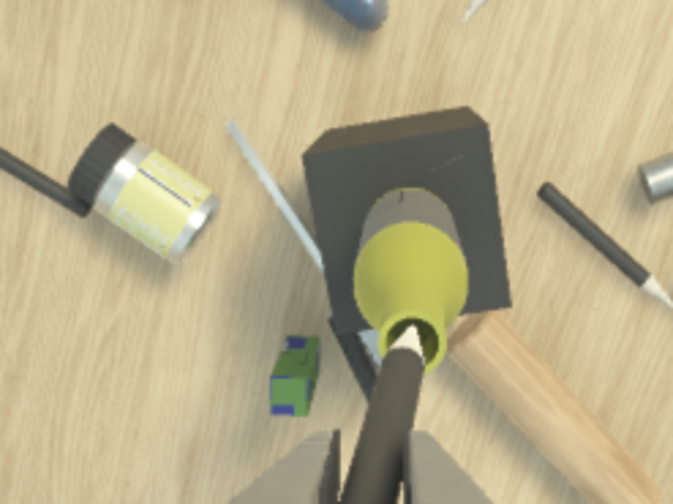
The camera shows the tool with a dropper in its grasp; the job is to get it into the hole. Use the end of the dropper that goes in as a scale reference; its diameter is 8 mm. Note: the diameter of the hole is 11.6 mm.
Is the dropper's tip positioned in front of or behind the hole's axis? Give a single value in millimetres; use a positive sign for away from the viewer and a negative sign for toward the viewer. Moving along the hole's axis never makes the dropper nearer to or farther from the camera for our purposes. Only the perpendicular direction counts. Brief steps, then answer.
Tip at (412, 329), hole at (412, 343)
Gap along the axis ≈ 7.3 mm
Pushed straight in, it lands at (411, 320)
Its miss has a component of 23.2 px toward the viewer
Scale that way ≈ 4.53 px/mm
Offset = 23.2 / 4.53 = 5.1 mm
Answer: -5.1

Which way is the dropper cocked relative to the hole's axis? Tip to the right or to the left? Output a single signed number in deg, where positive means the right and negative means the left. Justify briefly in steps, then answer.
Tip at (412, 329)
50 mm back along its center line: (384, 438)
If it were straight, that would be at (414, 417)
The difference has a component of 30.4 px to the left
At about 6.37 px/mm, that's 30.4 / 6.37 = 4.8 mm
Its rear end leans asin(4.8 / 50) = 6° that way, so its tip points to the right
Answer: 6

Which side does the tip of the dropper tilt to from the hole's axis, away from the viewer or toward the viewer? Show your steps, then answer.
Tip at (412, 329)
50 mm back along its center line: (384, 438)
If it were straight, that would be at (414, 417)
The difference has a component of 21.3 px away from the viewer
At about 5.92 px/mm, that's 21.3 / 5.92 = 3.6 mm
Its rear end leans asin(3.6 / 50) = 4° that way, so its tip points toward the viewer
Answer: toward
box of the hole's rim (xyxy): [385, 317, 439, 369]
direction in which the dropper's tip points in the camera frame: [0.09, -0.41, 0.91]
